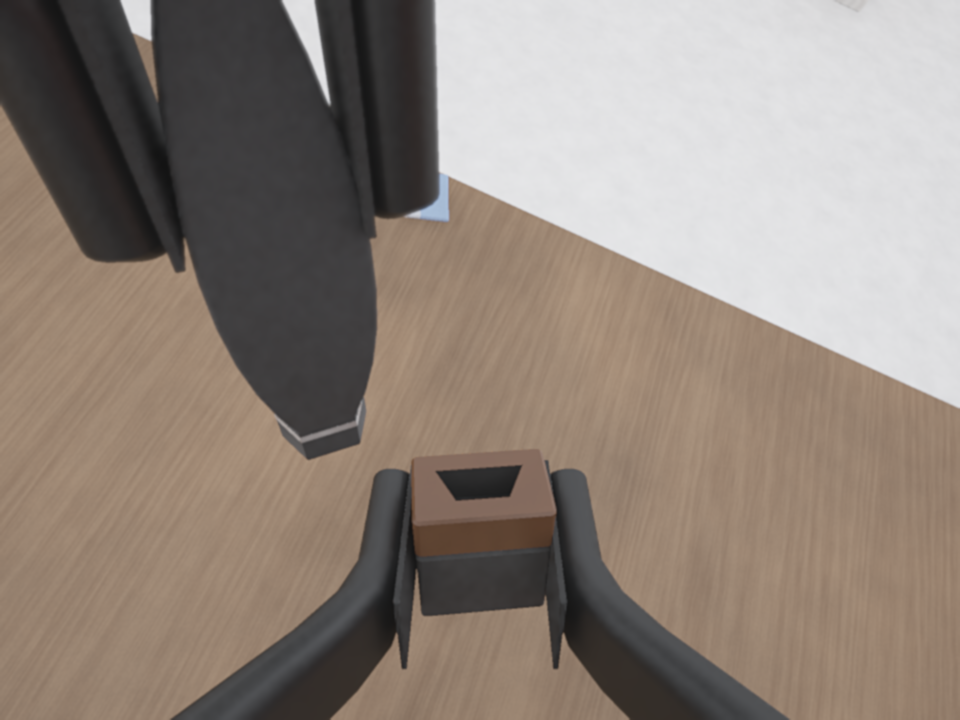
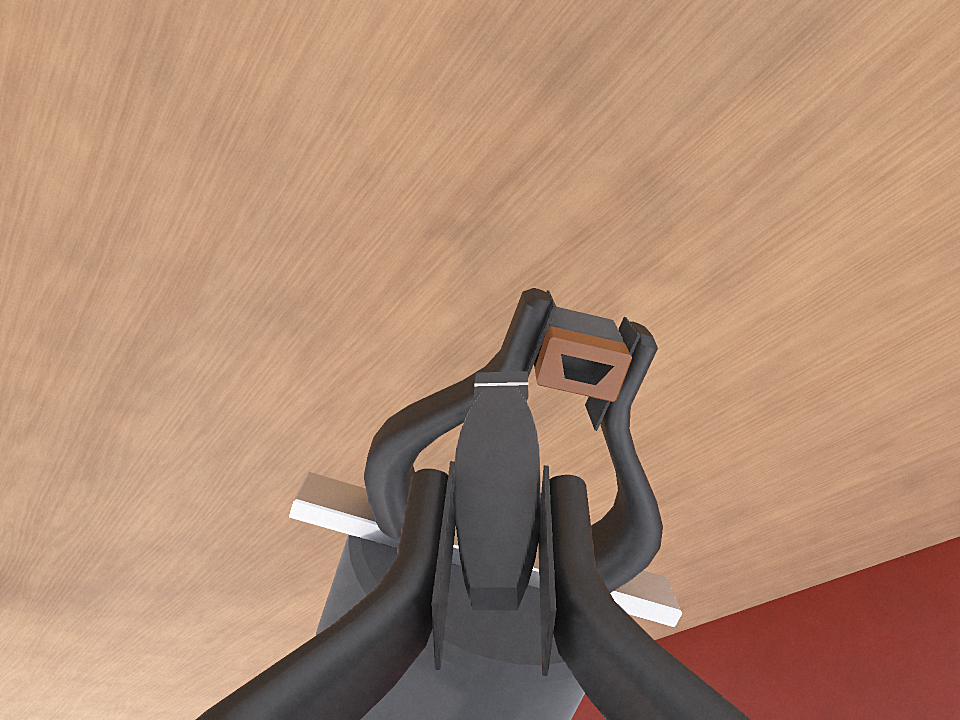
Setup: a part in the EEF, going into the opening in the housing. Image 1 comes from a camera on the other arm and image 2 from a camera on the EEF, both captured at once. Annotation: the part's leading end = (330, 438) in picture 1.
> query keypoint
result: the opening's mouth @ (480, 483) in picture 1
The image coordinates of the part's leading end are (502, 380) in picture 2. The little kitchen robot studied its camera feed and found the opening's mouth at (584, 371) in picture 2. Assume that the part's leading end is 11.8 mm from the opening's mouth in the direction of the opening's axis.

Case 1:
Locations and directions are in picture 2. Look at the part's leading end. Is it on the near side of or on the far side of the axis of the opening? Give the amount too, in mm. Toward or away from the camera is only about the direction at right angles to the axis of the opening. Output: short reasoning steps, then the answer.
Picture 2: tip at (502, 380), opening at (584, 371)
Picture 1: tip at (330, 438), opening at (480, 483)
Let g be the gap along the axis, d the offset away from picture 2's camera, and s the offset to the right in picture 2
s ≈ -17.8 mm
In picture 2 it looks -3.2 mm out along the axis: 0.45 g + 0.89 d + 0.12 s = -3.2
In picture 1 it looks 5.2 mm out along the axis: 0.65 g - 0.65 d + 0.4 s = 5.2
Solving: g = 11.8 mm, d = -7.2 mm
Answer: Near side, 7.2 mm
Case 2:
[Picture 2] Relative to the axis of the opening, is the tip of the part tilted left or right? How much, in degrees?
Right, 4 degrees
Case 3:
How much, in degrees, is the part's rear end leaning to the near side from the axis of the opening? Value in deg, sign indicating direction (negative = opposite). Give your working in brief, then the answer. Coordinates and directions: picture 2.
If it were straight, the part would be seen about 26° from end-on
It's seen about 36° from end-on
Its rear end leans 36 - 26 = 10° to the far side, so its tip points to the near side
Answer: -10
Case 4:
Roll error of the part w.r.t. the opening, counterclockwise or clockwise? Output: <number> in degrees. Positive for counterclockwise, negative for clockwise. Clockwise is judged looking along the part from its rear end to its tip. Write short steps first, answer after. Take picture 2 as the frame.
Across its tip, its midline runs from (478, 380) to (526, 379)
Matched to the opening, that would run from (479, 375) to (525, 385)
So it's rolled about 17° counterclockwise
Answer: 17
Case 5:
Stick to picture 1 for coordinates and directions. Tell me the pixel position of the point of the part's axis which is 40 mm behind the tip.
(255, 148)
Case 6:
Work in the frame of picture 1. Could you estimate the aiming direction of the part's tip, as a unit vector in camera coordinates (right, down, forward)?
[-0.03, 0.66, 0.75]
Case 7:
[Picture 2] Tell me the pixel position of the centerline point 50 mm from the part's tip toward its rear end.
(494, 580)
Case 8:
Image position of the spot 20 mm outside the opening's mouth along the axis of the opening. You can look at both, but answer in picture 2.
(597, 413)
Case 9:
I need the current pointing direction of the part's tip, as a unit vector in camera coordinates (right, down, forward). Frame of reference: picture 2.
[0.05, -0.56, 0.83]
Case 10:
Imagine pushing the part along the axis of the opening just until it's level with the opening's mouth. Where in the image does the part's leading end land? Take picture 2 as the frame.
(501, 357)
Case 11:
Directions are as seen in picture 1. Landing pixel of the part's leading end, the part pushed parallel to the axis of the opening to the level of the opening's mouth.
(341, 499)
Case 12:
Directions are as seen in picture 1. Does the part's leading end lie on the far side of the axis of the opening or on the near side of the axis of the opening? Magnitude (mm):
Near side, 0.3 mm
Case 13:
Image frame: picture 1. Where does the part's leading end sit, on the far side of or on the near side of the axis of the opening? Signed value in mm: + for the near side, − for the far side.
0.3
